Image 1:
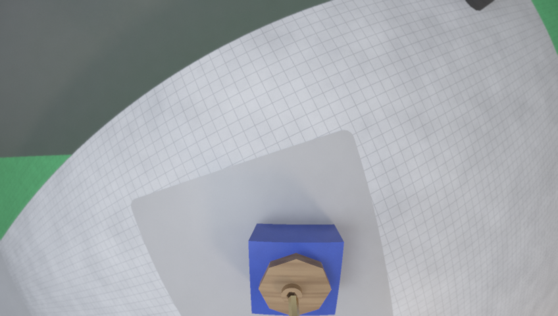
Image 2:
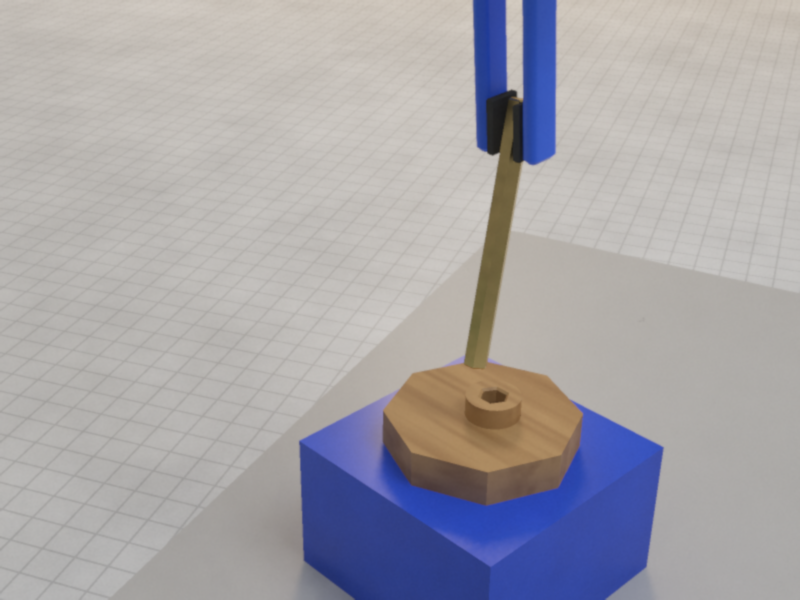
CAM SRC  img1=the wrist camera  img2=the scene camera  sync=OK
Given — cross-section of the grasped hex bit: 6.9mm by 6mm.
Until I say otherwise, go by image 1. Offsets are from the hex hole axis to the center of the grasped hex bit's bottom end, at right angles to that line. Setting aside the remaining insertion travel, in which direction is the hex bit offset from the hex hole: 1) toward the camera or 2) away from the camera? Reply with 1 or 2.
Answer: 1
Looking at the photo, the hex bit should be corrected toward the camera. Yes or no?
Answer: No
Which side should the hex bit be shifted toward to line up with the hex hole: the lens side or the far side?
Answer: the far side
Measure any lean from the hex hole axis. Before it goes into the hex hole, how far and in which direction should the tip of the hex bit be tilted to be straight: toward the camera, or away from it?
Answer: 14.2° away from the camera
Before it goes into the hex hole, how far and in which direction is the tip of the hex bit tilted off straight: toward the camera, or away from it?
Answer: 14.2° toward the camera
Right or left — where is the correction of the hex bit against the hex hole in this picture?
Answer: Left
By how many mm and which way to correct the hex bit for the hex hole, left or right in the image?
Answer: 1 mm left
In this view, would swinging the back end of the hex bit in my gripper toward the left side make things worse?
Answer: No
